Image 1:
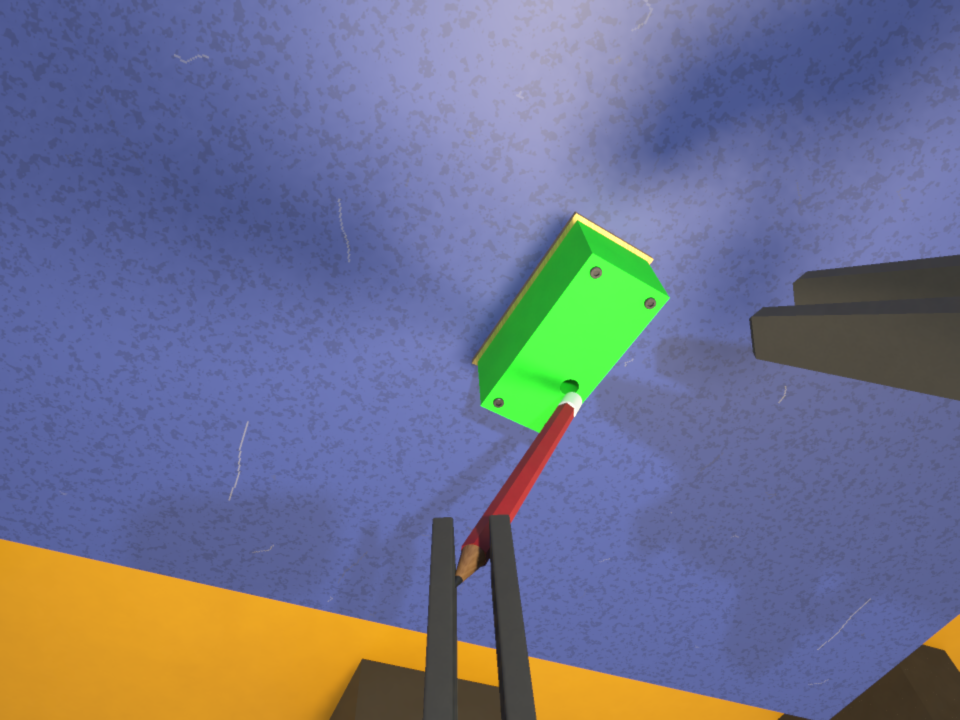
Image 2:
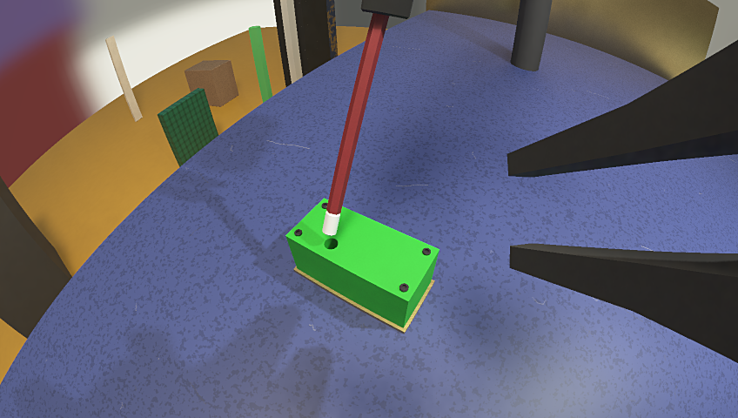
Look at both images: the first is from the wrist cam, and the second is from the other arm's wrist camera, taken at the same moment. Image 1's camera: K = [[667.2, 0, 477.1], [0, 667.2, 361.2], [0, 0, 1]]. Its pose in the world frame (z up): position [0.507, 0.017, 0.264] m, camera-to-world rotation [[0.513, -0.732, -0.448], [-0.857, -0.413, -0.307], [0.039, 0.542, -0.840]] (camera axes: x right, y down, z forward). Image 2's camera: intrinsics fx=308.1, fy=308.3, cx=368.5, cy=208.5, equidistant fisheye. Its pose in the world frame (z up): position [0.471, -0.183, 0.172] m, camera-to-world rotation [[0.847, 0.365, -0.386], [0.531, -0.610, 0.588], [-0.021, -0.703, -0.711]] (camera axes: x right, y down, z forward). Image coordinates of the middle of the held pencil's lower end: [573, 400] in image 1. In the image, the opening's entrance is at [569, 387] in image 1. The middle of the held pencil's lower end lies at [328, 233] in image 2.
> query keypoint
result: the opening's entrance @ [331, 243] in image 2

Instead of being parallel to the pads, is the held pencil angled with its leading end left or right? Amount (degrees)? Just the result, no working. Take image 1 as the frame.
21.8 deg right

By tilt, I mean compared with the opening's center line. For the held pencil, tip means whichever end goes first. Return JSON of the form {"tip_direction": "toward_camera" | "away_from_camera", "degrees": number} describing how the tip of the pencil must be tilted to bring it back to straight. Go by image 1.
{"tip_direction": "toward_camera", "degrees": 21.2}

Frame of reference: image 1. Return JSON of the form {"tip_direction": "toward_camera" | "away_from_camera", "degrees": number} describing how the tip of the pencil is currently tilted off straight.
{"tip_direction": "away_from_camera", "degrees": 21.2}
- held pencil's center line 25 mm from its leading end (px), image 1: [558, 422]
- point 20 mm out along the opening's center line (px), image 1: [577, 416]
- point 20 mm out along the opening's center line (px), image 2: [326, 219]
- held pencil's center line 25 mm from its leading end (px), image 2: [338, 190]
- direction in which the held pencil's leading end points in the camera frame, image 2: [-0.24, 0.90, 0.38]
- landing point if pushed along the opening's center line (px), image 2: [330, 243]
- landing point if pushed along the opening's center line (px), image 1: [569, 387]

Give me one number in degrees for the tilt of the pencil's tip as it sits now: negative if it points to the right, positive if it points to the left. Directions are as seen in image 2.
+19.4°

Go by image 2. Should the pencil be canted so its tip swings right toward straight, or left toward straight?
Right
